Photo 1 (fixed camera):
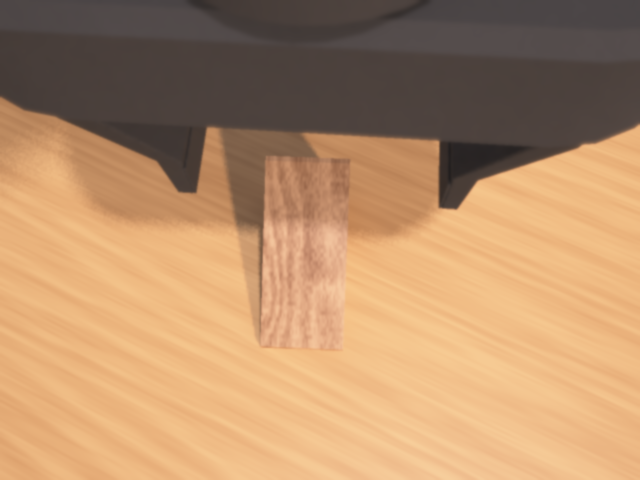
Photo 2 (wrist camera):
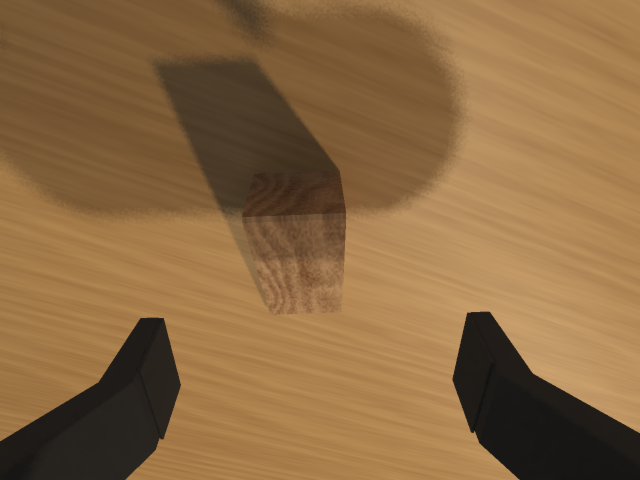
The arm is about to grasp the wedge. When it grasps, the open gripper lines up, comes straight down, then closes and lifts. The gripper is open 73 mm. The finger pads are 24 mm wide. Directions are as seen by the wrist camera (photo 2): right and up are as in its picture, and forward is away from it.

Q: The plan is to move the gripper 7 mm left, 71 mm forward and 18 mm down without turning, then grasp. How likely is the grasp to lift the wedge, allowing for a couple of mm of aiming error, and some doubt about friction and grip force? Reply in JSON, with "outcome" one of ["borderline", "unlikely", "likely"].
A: {"outcome": "unlikely"}

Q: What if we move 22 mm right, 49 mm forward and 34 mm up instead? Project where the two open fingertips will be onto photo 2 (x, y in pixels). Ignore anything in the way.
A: (277, 226) and (473, 223)

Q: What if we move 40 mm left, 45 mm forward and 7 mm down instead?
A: (104, 340) and (307, 336)
